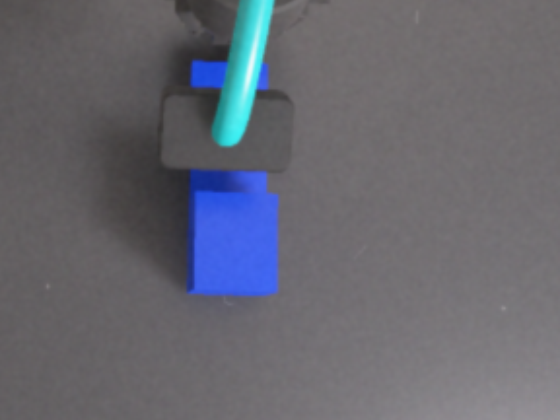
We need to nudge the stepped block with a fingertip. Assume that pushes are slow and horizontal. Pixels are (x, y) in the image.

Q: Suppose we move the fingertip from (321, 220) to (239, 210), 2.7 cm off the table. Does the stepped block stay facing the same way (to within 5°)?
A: Yes
